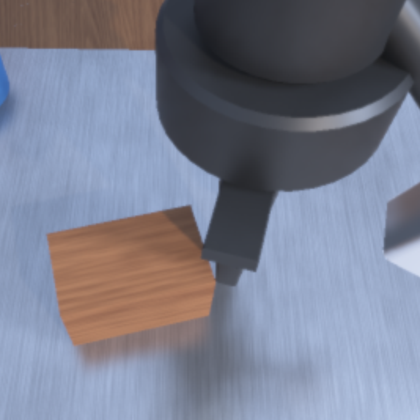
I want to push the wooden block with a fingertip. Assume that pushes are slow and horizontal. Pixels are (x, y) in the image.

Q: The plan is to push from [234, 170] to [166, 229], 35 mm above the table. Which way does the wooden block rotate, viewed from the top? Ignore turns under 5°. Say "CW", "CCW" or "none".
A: none
